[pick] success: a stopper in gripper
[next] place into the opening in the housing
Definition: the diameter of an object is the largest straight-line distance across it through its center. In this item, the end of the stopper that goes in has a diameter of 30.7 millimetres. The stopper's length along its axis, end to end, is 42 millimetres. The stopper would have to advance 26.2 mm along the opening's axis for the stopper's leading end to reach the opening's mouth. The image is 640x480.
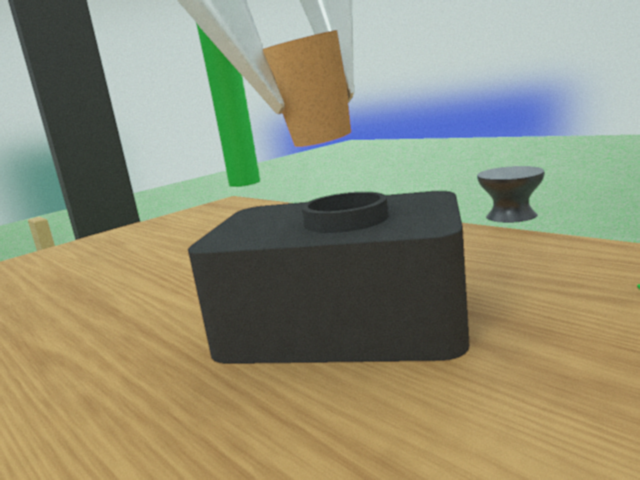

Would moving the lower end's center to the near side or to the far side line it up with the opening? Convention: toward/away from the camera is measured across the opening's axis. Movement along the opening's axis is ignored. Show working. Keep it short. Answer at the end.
Lower end at (322, 138), opening at (343, 201)
Gap along the axis ≈ 26.2 mm
Pushed straight in, it lands at (330, 196)
Its miss has a component of 7.2 px to the far side
Scale that way ≈ 0.48 px/mm
Offset = 7.2 / 0.48 = 15.0 mm
Answer: near side

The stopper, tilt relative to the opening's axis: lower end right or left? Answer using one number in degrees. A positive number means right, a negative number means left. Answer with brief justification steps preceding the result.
Lower end at (322, 138)
30 mm back along its center line: (306, 69)
If it were straight, that would be at (313, 67)
The difference has a component of 7.3 px left
At about 2.35 px/mm, that's 7.3 / 2.35 = 3.1 mm
Its top leans asin(3.1 / 30) = 6° that way, so its lower end points right
Answer: 6

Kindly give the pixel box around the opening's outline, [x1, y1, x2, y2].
[307, 192, 380, 211]

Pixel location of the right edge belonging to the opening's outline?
(380, 196)

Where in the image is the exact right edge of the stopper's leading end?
(351, 131)

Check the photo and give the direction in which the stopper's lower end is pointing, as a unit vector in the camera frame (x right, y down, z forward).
[0.23, 0.92, 0.32]

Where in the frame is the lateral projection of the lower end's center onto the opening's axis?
(336, 140)
